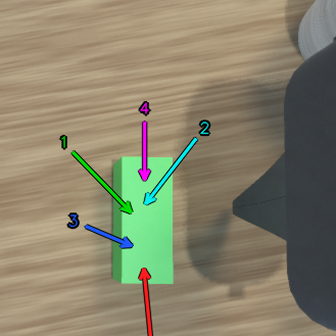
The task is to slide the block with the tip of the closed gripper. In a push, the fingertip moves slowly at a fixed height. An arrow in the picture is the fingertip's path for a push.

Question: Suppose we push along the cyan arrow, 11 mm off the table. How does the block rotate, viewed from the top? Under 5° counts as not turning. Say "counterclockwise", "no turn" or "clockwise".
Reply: counterclockwise
